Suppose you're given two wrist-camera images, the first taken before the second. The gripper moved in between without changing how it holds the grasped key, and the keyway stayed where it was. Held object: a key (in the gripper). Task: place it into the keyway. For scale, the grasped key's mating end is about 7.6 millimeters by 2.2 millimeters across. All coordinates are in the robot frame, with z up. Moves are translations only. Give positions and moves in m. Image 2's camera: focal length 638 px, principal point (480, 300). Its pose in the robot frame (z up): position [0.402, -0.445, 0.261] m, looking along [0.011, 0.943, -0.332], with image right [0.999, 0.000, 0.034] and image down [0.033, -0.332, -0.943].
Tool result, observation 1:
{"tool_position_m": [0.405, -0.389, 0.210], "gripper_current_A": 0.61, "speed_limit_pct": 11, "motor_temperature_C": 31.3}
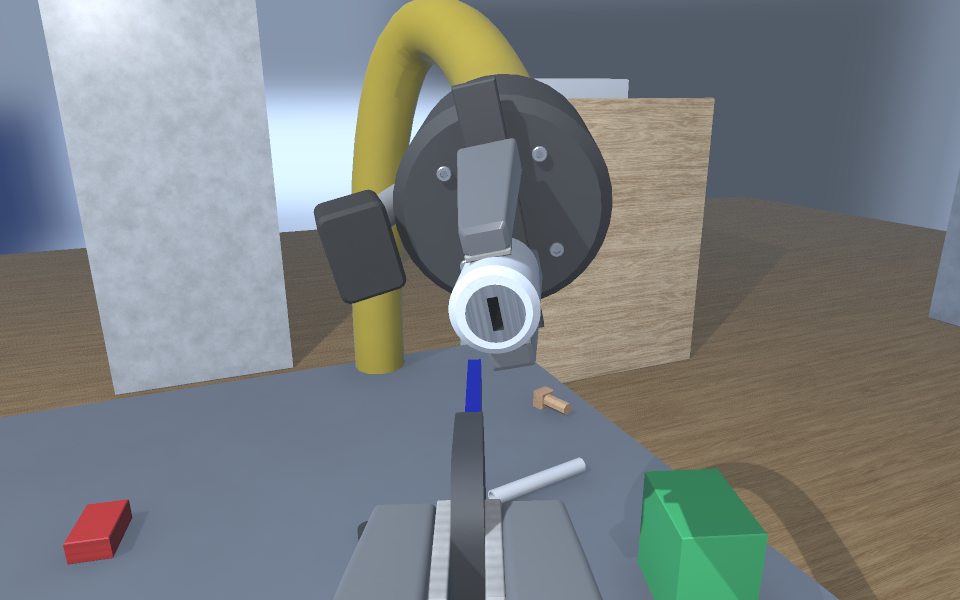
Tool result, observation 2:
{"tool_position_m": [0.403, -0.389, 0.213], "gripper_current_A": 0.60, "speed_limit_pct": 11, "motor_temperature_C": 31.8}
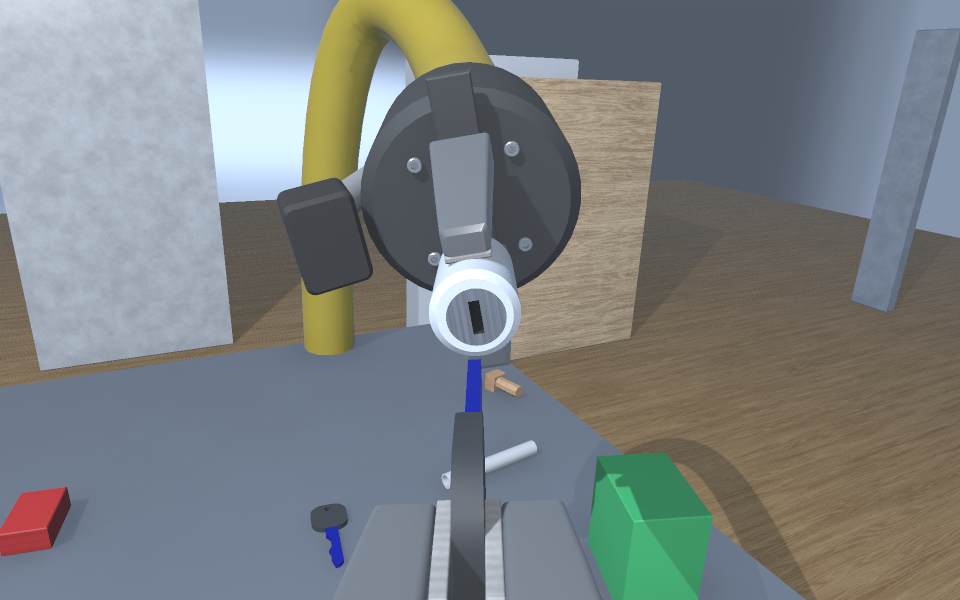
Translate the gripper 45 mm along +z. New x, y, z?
[0.403, -0.389, 0.258]
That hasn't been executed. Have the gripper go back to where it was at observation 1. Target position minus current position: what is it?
[0.002, 0.000, -0.003]
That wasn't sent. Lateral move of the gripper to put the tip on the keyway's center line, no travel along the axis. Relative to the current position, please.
[0.000, 0.000, 0.000]
